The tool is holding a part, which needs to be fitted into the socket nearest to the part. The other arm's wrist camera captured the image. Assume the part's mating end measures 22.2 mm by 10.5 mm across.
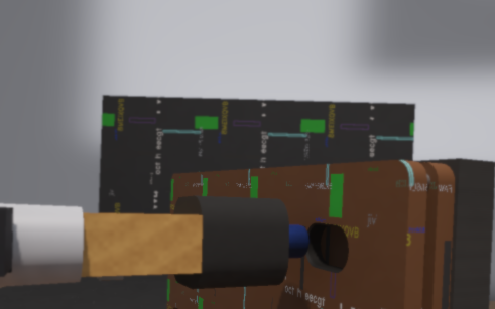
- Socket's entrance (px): (325, 246)
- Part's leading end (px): (293, 240)
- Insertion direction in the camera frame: [0.87, 0.03, 0.48]
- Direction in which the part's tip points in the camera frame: [0.89, 0.03, 0.46]
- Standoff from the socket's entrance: 7.0 mm
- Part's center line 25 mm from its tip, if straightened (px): (222, 241)
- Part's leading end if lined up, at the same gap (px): (306, 247)
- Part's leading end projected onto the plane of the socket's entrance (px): (311, 240)
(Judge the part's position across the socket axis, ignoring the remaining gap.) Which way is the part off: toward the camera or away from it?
Away from the camera, 8.4 mm.
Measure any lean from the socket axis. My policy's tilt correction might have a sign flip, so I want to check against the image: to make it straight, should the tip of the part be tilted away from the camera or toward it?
The tip should be tilted away from the camera.
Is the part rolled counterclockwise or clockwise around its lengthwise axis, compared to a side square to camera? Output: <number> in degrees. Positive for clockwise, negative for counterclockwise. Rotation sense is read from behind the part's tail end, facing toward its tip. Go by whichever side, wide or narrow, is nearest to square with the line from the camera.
3
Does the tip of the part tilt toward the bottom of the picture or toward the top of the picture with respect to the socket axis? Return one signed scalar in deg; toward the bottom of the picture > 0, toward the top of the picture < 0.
0
